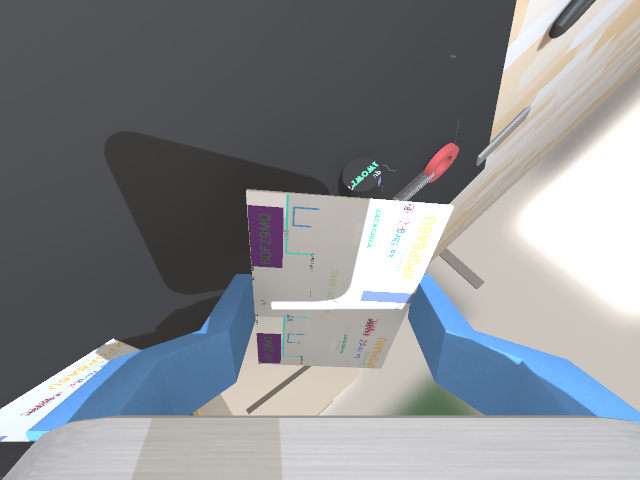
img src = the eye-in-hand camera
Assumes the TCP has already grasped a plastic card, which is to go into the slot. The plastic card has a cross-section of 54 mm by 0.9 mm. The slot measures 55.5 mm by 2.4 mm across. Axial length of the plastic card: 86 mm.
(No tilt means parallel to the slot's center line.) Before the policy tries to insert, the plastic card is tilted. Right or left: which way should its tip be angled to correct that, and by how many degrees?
Left, 16 degrees
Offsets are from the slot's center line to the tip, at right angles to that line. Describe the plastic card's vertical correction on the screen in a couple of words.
Move it up
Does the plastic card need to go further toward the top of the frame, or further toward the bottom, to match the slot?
Further toward the top
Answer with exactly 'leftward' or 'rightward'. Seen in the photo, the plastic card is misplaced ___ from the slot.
rightward
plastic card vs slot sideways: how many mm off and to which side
4 mm, right
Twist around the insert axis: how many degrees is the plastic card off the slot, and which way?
43°, clockwise
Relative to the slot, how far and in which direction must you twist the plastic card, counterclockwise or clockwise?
Twist it 43° counterclockwise.
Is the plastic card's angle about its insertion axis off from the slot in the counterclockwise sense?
No.
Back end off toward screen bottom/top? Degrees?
Toward screen top, 3°
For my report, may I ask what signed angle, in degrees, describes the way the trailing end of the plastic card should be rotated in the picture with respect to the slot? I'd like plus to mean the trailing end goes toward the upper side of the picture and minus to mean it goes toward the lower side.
-3°
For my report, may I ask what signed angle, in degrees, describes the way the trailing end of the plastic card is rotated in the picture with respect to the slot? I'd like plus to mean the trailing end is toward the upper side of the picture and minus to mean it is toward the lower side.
+3°
